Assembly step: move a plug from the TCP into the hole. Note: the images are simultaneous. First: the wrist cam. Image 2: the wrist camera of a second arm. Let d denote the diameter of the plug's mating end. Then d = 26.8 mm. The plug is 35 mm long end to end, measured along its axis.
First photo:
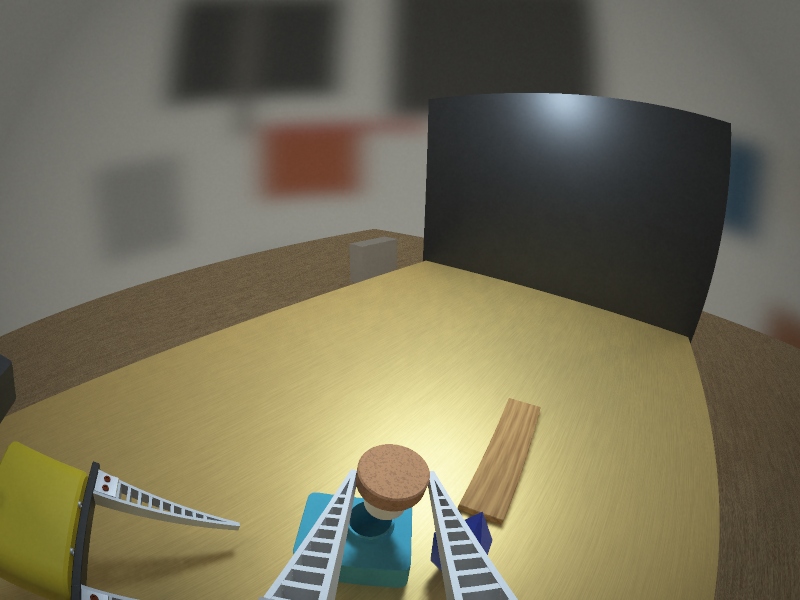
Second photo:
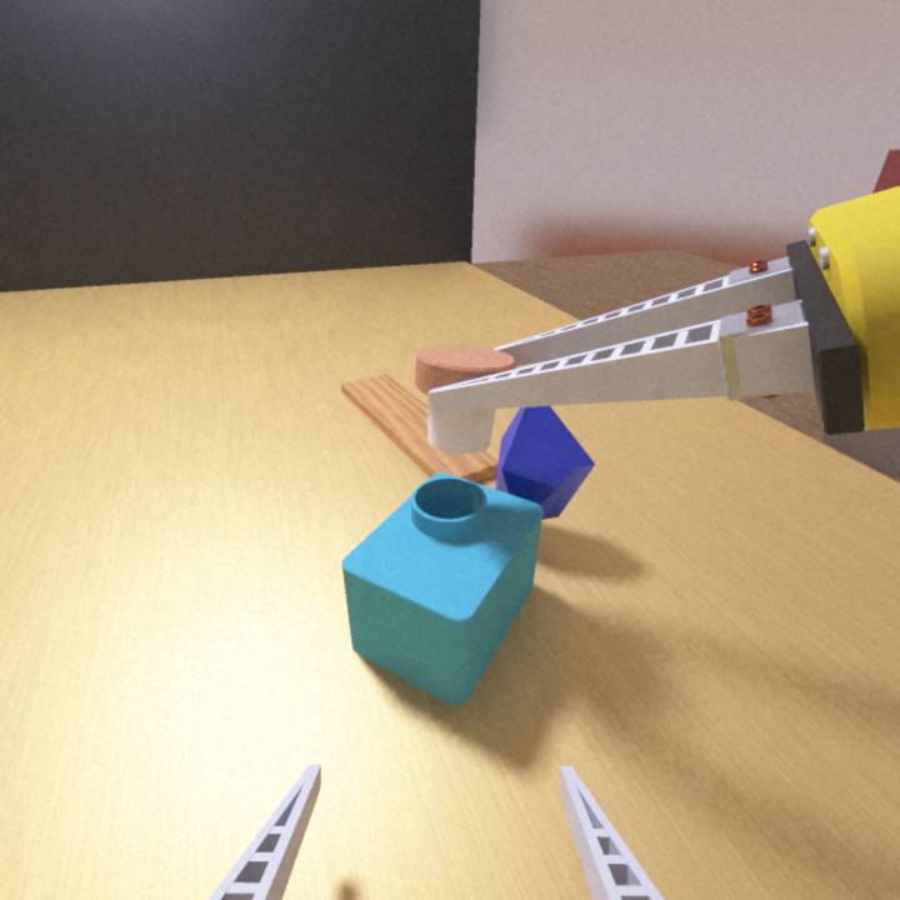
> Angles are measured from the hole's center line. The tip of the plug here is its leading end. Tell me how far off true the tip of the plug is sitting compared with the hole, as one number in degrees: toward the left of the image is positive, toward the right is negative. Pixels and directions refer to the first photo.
8.4°
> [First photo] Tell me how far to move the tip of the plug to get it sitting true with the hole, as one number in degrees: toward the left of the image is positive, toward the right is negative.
-8.4°
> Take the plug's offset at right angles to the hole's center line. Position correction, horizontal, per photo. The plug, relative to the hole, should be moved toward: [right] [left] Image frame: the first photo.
Left
